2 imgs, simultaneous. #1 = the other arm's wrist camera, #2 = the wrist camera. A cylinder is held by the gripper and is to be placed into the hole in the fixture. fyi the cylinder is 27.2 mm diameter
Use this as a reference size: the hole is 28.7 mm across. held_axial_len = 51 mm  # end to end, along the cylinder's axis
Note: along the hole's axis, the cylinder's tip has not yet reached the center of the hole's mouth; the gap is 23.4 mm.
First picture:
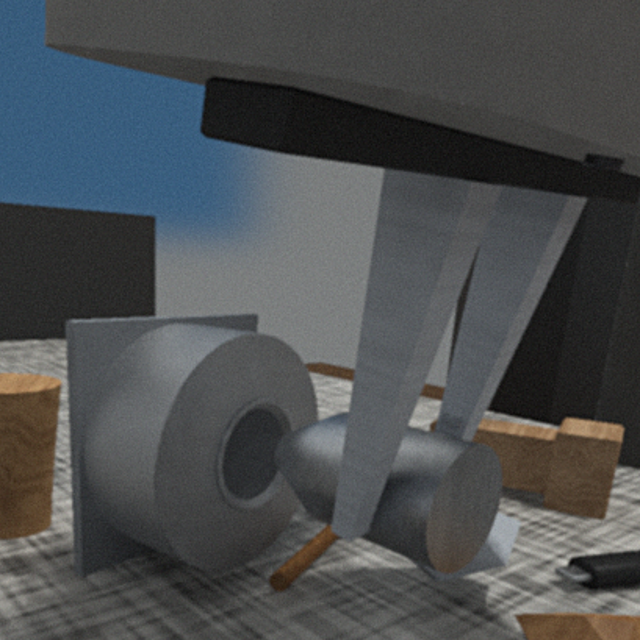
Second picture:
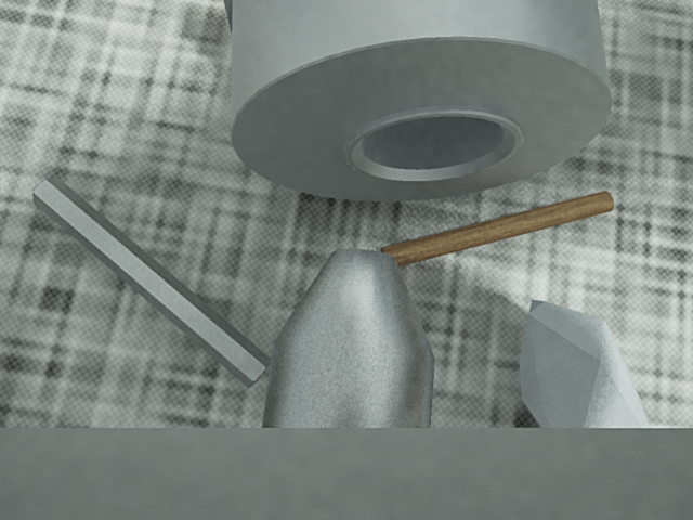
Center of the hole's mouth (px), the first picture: [259, 456]
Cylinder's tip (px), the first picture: [290, 451]
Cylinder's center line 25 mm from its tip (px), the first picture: [366, 476]
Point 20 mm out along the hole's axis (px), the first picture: [313, 471]
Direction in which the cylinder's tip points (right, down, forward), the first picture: [-0.65, -0.24, 0.72]
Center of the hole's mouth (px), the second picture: [431, 153]
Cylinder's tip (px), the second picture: [363, 256]
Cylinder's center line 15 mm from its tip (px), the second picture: [354, 342]
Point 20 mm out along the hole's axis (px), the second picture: [438, 248]
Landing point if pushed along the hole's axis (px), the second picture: [358, 133]
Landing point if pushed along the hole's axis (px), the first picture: [224, 433]

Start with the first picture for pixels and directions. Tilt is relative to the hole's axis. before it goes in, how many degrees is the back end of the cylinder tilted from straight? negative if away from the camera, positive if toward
+8°

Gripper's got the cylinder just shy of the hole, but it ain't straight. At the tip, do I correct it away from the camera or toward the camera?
Toward

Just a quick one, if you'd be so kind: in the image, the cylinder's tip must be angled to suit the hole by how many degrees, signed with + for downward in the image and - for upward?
+2°

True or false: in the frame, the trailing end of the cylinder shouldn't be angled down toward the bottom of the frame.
True

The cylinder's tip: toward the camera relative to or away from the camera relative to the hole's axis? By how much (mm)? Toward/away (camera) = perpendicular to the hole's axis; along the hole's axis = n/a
18 mm toward

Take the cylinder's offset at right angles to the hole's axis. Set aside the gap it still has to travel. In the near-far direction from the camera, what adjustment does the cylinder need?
Move it farther from the camera.
